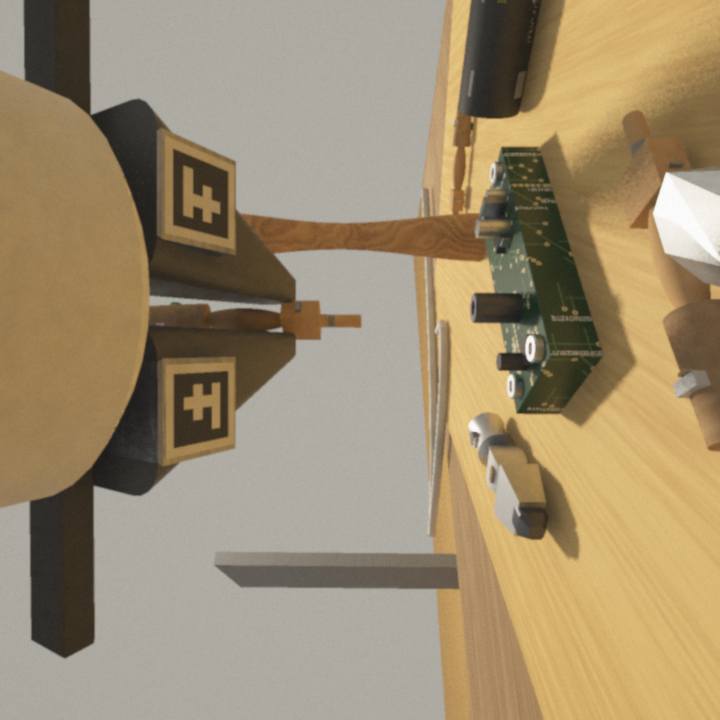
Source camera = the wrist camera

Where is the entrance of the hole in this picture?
(472, 307)
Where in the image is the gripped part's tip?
(361, 321)
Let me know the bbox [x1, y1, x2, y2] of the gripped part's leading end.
[361, 314, 361, 327]
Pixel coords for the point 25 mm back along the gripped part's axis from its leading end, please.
(268, 320)
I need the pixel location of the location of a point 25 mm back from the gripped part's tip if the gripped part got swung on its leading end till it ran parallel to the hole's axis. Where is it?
(268, 320)
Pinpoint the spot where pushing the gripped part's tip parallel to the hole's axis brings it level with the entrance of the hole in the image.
(472, 322)
